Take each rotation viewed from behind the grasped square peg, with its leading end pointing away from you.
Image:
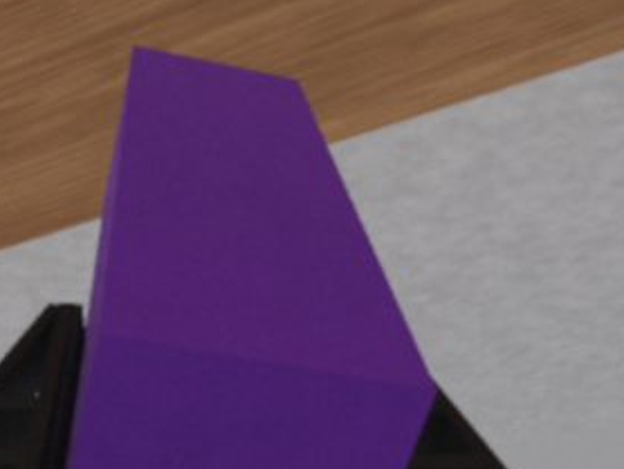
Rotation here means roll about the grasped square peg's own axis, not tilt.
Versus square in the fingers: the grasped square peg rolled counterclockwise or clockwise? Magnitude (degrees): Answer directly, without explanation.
12° clockwise
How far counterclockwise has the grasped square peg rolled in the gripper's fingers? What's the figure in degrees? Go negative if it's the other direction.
-12
